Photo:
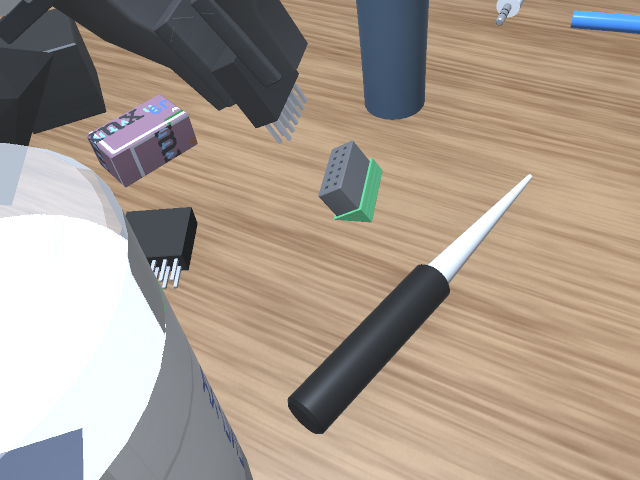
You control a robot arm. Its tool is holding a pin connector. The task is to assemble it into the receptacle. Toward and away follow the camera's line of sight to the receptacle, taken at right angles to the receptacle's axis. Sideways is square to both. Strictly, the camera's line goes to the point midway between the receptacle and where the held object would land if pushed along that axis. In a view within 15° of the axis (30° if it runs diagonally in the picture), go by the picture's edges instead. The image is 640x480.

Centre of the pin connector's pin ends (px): [293, 121]
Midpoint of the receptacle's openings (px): [335, 167]
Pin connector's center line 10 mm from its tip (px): [274, 96]
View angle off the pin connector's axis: 65°
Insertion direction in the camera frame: [0.59, 0.61, 0.52]
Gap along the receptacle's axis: 23.6 mm
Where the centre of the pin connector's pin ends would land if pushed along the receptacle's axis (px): [339, 174]

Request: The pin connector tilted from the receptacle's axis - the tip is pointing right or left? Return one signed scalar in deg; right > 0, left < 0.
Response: -4

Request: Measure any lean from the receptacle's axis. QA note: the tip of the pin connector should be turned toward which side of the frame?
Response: Right

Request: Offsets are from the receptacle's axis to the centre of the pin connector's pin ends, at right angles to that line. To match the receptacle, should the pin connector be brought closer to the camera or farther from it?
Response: Farther

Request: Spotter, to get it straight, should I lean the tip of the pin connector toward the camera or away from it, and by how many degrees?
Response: Toward the camera, 3°

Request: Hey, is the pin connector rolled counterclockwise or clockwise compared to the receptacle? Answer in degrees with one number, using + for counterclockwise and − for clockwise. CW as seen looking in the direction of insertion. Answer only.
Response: -4

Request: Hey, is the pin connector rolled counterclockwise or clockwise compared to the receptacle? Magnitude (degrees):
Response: Clockwise, 4°
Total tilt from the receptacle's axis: 5°
